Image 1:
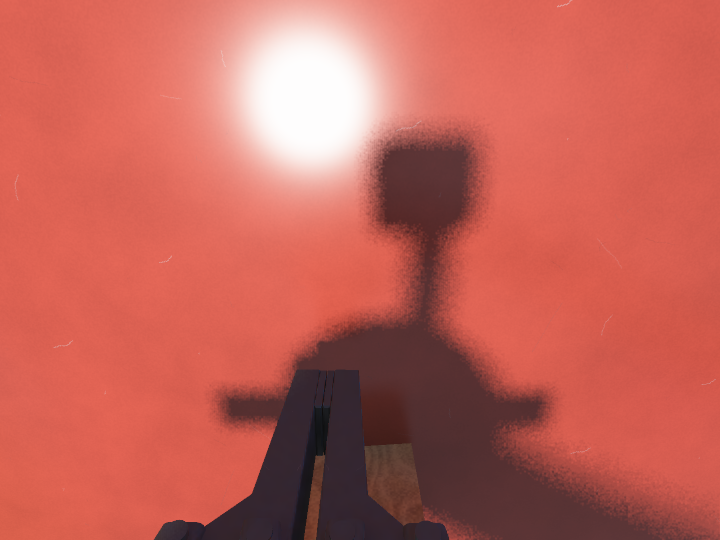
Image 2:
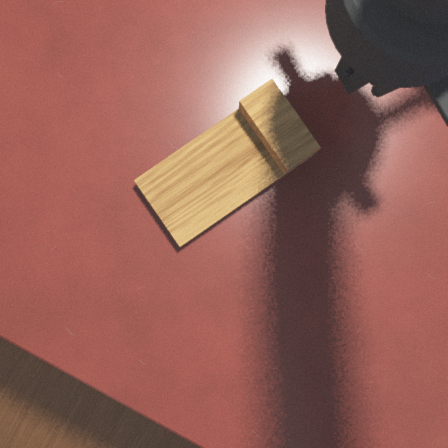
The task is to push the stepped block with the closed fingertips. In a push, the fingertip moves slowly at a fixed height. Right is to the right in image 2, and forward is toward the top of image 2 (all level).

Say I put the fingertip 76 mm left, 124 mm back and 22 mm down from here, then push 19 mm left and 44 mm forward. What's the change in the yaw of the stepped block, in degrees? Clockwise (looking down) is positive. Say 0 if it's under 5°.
19
